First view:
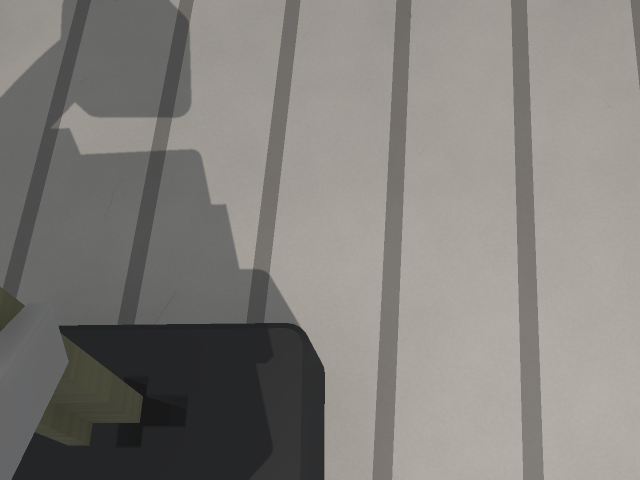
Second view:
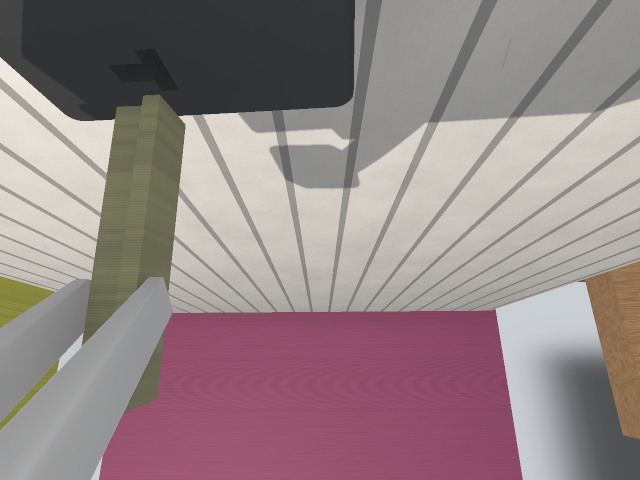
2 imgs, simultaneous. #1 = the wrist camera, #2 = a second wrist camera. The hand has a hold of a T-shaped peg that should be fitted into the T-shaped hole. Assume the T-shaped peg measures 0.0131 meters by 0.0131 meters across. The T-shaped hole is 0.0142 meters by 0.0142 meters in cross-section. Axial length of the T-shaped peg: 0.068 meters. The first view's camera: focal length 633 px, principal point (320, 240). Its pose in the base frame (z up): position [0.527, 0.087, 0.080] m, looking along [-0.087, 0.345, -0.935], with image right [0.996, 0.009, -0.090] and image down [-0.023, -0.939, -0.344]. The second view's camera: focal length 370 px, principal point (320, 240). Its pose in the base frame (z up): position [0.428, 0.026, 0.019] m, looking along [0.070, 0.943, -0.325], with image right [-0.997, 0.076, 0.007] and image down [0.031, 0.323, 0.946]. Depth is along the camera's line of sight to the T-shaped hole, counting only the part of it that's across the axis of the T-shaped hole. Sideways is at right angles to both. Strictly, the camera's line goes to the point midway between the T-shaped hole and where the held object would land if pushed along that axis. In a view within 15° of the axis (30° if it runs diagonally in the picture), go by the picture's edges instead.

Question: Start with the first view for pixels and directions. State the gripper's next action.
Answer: Tilt the T-shaped peg's back end 7.1° down in the image, pivoting on its tip. Shift the T-shaped peg 2 mm up in the image and 4 mm towards the camera. Then push it straight in.
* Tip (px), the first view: (108, 410)
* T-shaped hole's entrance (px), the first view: (152, 410)
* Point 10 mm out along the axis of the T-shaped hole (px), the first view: (135, 406)
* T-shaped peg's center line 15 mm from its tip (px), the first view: (77, 391)
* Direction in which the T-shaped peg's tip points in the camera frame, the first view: [0.05, 0.45, 0.89]
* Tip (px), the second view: (148, 110)
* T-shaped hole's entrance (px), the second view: (141, 73)
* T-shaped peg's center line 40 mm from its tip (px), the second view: (127, 272)
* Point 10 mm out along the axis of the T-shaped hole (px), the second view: (135, 105)
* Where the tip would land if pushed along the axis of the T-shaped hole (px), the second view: (155, 69)
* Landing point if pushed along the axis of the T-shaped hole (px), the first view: (132, 415)
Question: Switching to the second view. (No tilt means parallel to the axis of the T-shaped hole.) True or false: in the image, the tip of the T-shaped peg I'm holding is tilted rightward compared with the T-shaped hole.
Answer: False
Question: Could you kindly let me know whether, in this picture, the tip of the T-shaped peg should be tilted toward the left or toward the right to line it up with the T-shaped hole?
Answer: The tip should be tilted toward the right.
